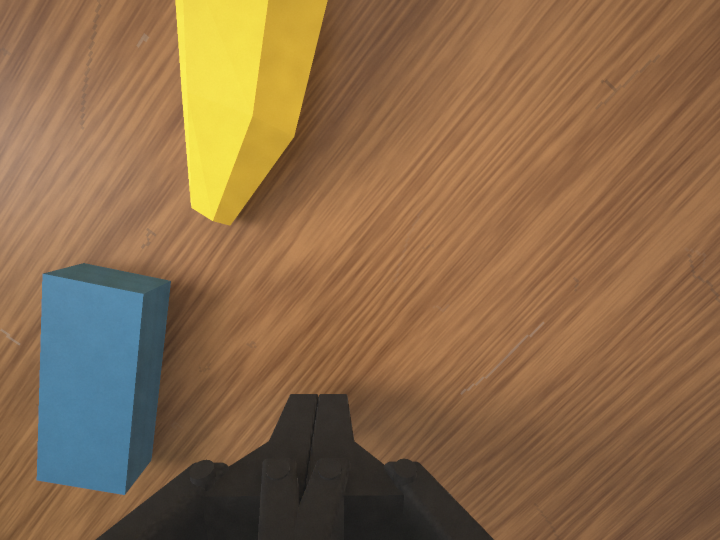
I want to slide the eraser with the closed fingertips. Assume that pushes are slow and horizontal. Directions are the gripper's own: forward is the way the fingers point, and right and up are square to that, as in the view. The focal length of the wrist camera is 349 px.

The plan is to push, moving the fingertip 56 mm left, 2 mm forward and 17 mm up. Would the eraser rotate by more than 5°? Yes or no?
Yes

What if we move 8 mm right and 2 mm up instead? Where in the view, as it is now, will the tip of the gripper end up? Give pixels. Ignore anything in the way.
(347, 413)

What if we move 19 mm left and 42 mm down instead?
(263, 527)

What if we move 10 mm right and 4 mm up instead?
(356, 406)

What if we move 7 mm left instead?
(295, 420)
